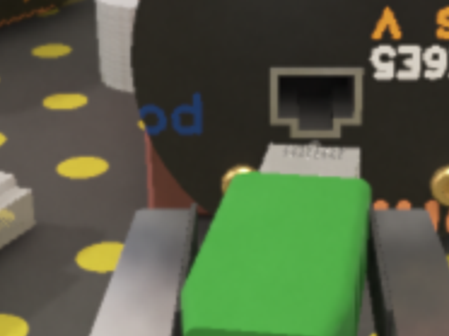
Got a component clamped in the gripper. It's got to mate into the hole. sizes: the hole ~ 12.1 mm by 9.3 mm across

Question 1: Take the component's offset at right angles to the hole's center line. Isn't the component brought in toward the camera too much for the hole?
Yes
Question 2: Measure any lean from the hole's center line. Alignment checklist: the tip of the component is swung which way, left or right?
right
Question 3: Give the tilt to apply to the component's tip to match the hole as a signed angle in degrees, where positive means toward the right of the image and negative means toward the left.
-8°
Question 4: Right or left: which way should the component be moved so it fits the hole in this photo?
right
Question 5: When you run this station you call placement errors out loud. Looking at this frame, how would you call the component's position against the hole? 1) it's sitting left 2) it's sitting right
1
